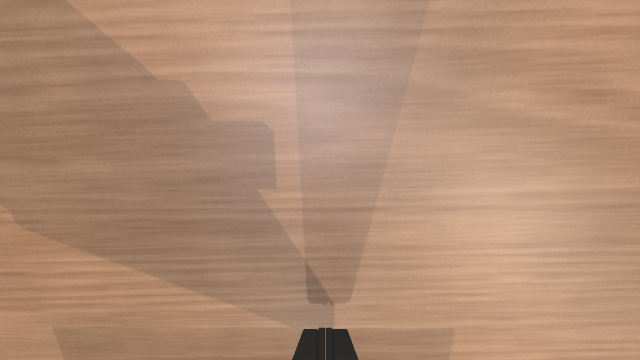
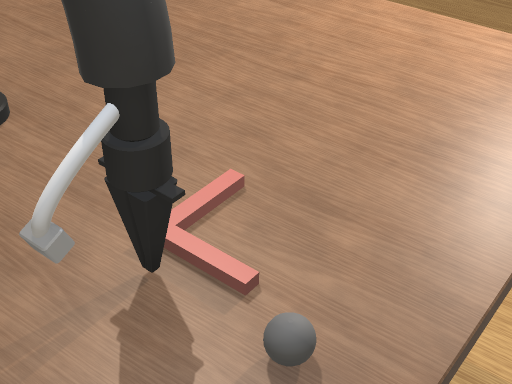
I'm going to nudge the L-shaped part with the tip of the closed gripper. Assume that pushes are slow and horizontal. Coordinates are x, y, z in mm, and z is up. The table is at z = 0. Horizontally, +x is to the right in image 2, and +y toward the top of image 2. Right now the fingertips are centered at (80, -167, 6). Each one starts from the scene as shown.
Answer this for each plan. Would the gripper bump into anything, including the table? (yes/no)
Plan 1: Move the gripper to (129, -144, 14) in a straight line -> yes
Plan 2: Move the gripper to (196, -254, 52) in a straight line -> no
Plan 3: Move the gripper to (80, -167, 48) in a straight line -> no
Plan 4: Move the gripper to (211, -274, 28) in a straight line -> yes
